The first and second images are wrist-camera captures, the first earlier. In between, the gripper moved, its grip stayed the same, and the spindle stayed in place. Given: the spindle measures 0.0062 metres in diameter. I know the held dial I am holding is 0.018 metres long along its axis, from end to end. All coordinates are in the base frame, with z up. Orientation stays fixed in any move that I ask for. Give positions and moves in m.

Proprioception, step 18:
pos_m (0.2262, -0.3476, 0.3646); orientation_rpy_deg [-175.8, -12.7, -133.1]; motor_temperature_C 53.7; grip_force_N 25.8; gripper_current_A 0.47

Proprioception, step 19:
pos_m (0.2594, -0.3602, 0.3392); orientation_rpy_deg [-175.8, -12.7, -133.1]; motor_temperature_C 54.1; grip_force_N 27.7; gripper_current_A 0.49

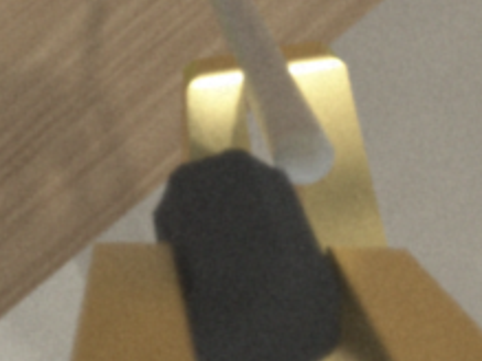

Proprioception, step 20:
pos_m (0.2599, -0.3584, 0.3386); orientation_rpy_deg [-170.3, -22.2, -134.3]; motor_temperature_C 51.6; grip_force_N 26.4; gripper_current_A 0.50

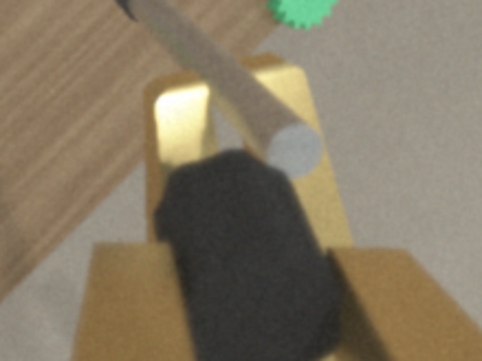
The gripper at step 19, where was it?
(0.2594, -0.3602, 0.3392)
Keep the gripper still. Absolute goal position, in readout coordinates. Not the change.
(0.2599, -0.3584, 0.3386)
